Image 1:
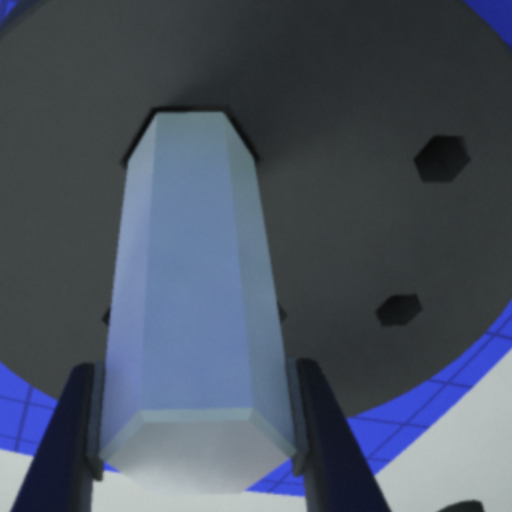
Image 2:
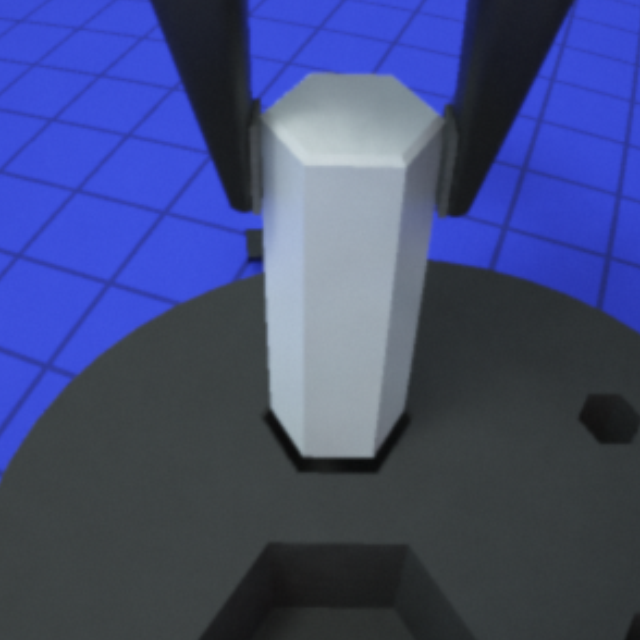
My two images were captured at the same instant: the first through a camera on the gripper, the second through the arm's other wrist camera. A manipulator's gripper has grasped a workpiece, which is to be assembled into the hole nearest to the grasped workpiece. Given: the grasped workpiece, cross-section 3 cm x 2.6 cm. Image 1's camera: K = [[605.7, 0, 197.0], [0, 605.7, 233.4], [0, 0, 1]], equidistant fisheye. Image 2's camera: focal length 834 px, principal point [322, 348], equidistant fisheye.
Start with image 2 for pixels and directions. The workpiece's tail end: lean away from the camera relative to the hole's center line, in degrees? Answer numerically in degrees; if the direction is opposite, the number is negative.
-0.4

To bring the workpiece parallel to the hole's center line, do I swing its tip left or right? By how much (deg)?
0.0 degrees

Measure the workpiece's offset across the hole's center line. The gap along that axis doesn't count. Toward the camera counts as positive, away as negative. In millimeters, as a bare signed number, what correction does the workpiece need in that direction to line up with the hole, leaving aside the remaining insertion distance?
1.2

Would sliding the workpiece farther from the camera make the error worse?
Yes

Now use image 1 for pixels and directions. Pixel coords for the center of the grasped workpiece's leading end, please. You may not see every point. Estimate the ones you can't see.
[190, 157]

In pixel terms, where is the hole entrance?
[191, 160]

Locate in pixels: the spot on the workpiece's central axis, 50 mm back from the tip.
[194, 312]

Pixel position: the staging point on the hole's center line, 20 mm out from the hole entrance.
[192, 211]

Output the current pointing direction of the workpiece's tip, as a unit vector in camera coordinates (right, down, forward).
[-0.02, -0.65, 0.76]

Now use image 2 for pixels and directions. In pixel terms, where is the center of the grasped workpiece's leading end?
[337, 411]

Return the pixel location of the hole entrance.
[337, 416]

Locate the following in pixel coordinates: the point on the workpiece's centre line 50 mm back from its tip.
[346, 249]

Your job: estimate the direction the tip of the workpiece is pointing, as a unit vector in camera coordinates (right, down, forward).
[-0.02, 0.65, 0.76]

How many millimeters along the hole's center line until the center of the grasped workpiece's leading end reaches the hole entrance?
0.2 mm

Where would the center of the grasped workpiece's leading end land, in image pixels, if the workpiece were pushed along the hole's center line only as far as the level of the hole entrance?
[337, 412]

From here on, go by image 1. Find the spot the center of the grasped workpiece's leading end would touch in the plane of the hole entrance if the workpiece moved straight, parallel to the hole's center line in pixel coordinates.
[190, 156]

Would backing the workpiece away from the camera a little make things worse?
No

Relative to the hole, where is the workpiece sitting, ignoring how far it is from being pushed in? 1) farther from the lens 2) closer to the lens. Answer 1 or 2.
2
